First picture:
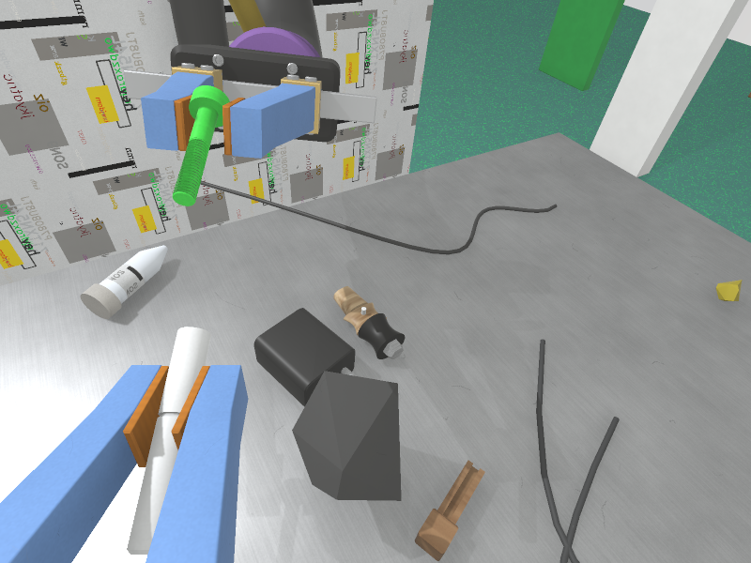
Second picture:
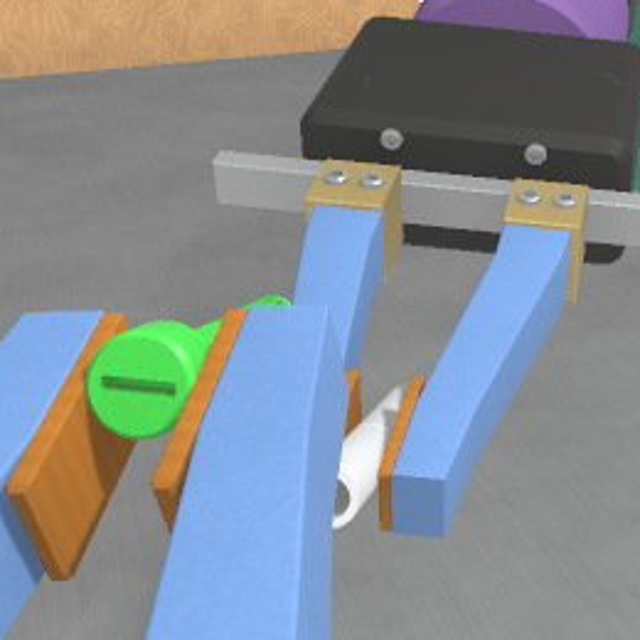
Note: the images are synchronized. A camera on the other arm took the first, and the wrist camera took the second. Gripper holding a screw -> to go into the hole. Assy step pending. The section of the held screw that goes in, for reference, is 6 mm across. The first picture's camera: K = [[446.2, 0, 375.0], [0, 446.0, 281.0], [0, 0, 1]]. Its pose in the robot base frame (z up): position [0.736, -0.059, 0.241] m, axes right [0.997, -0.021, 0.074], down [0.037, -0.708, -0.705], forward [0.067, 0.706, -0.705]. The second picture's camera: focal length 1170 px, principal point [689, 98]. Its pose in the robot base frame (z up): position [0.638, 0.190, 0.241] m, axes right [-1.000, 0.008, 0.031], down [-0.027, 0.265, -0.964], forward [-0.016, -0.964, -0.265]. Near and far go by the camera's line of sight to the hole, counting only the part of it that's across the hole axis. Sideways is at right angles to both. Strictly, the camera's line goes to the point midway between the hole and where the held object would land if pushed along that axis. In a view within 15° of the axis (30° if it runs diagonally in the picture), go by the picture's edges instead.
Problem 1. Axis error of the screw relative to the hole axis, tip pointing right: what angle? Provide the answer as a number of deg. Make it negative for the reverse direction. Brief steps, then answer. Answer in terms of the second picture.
Tip at [274, 316]
30 mm back along its center line: [179, 364]
If it were straight, that would be at [183, 364]
The difference has a component of 3.2 px left
At about 9.02 px/mm, that's 3.2 / 9.02 = 0.4 mm
Its back end leans asin(0.4 / 30) = 1° that way, so its tip points right
=> +1

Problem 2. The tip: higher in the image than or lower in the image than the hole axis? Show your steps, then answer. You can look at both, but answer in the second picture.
Tip at [274, 316], hole at [329, 498]
Gap along the axis ≈ 24.9 mm
Pushed straight in, it lands at [327, 288]
Its miss has a component of 209.8 px up in the image
Scale that way ≈ 6.32 px/mm
Offset = 209.8 / 6.32 = 33.2 mm
=> higher
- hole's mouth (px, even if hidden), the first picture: [194, 333]
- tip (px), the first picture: [183, 199]
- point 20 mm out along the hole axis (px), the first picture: [206, 276]
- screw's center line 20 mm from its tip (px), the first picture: [198, 146]
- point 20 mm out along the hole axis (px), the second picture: [287, 545]
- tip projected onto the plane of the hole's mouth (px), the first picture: [162, 280]
